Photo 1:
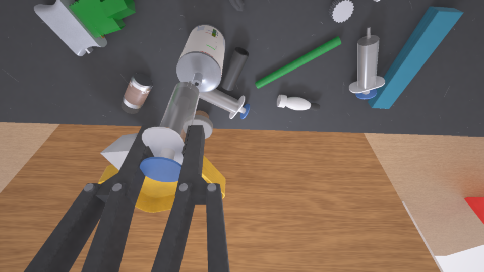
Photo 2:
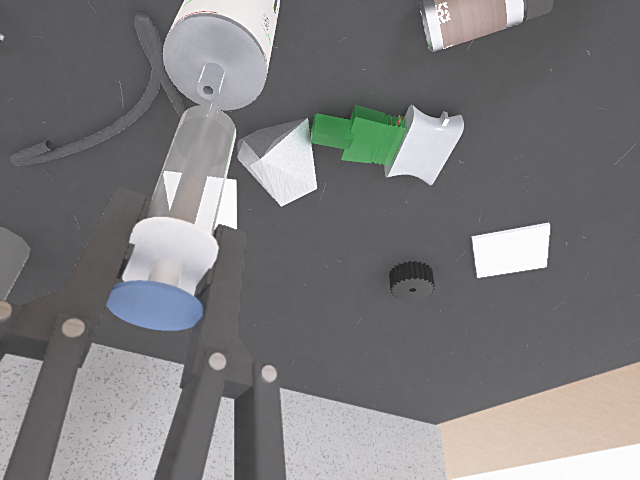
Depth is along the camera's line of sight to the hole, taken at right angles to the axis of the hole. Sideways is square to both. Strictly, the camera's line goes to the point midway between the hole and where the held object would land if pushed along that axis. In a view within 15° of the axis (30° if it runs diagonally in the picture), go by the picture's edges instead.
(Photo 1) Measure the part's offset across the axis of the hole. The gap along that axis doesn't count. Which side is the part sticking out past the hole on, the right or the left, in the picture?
left

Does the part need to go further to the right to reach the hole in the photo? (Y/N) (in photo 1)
Y

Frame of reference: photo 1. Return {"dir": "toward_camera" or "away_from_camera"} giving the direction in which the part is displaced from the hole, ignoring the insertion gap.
{"dir": "toward_camera"}
